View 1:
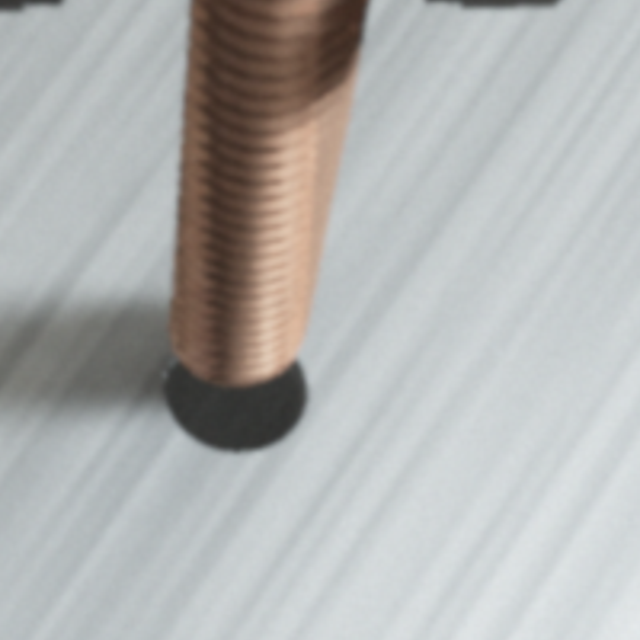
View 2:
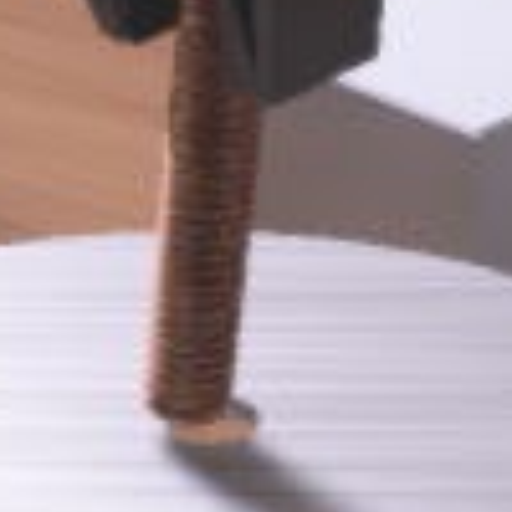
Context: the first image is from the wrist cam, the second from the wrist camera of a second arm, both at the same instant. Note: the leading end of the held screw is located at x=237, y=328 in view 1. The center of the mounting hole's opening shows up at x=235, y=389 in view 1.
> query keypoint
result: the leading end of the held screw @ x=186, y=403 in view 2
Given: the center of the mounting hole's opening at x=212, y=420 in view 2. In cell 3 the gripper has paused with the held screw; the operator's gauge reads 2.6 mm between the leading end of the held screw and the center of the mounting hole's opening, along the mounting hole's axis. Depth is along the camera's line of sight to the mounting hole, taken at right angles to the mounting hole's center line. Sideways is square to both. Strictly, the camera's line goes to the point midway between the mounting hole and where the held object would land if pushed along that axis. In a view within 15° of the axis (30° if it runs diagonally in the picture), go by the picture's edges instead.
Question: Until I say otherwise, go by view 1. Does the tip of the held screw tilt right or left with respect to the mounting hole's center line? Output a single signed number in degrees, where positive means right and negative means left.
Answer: 6.5
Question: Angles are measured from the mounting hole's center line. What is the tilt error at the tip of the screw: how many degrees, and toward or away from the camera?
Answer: 6.0° away from the camera
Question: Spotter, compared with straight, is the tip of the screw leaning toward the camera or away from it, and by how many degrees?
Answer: Away from the camera, 6.0°
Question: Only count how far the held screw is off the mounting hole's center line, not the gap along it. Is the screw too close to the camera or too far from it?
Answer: Too far
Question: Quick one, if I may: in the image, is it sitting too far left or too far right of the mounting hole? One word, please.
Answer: left
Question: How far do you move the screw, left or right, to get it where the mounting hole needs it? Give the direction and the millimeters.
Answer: 1.3 mm right
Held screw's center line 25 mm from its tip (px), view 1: x=268, y=86
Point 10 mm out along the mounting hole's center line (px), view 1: x=272, y=301
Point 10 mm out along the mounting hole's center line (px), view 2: x=208, y=318
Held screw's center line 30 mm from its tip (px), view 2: x=217, y=101
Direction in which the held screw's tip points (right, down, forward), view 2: [-0.10, 0.82, 0.57]
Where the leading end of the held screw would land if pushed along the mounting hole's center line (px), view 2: x=187, y=429
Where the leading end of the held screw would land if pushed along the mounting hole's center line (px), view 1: x=228, y=351
